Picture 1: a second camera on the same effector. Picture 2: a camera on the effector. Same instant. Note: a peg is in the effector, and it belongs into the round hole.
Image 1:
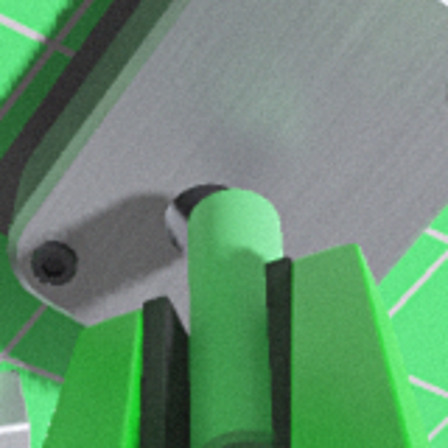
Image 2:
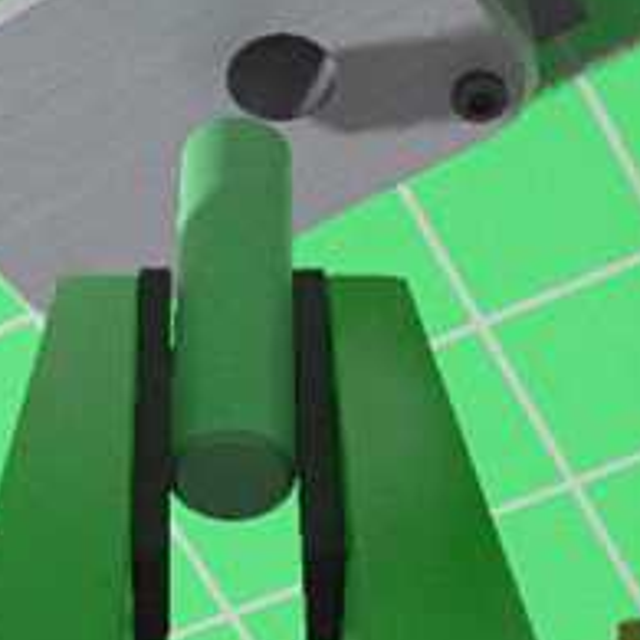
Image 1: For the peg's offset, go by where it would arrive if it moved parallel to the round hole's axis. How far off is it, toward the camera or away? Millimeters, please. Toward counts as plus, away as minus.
+3.9 mm

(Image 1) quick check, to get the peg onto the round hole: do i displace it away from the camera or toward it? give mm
away from the camera, 3.9 mm

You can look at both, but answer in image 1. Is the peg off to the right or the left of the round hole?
It's off to the right.

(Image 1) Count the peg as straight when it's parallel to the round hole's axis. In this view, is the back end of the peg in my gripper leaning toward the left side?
No

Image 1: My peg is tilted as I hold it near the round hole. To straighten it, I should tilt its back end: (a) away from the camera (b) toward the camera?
b

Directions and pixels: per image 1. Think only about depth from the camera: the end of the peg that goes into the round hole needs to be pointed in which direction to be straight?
Away from the camera
